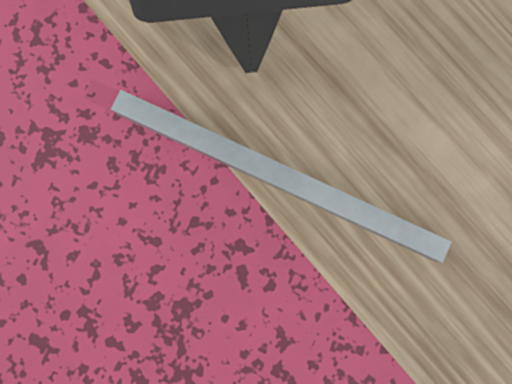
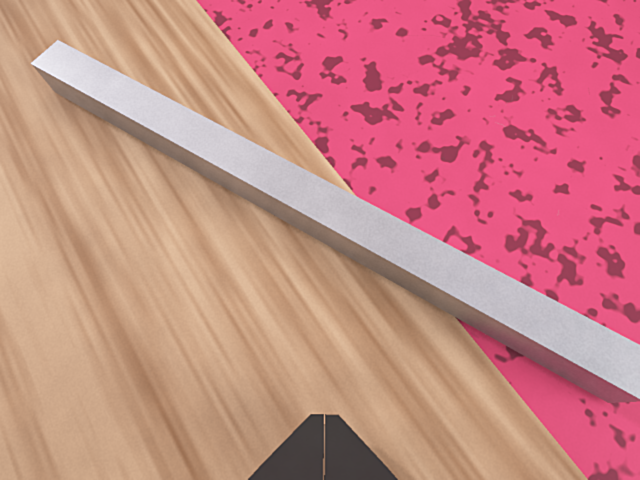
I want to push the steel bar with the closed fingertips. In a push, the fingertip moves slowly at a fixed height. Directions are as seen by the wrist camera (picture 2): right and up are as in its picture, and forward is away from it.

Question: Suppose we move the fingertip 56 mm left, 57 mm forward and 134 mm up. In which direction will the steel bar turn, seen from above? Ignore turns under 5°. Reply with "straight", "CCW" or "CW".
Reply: CW

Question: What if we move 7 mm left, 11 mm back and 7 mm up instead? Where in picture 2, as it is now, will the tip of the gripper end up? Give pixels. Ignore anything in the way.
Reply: (300, 419)

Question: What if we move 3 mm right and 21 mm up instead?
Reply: (334, 361)

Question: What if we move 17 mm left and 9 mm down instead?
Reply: (272, 454)

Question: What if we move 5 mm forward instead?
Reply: (324, 419)
